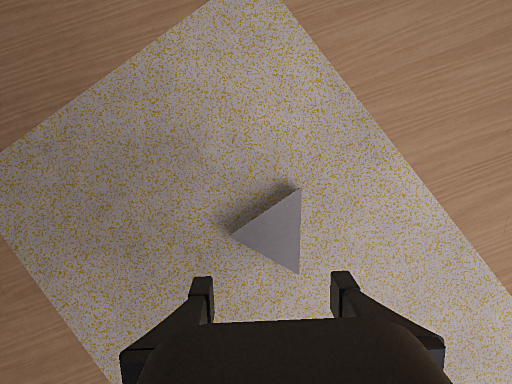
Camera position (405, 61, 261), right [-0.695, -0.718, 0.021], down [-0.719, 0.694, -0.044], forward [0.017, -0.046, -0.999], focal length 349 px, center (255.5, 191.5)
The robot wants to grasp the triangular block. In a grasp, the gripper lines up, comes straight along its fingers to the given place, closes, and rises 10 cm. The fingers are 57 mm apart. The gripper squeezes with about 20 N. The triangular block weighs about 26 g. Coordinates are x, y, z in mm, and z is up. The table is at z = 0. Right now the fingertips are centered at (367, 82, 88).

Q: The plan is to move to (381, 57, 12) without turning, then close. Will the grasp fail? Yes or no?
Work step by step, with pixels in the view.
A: Open fingertips: (235, 229) and (315, 226)
Their height above the table: 12 mm
Way in: a finger hits the triangular block at (234, 238).
Answer: Yes

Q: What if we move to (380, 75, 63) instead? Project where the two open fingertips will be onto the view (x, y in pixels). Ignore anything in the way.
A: (209, 258) and (310, 254)

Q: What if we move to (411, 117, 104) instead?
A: (82, 287) and (212, 282)

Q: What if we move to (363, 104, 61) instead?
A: (193, 317) and (294, 312)
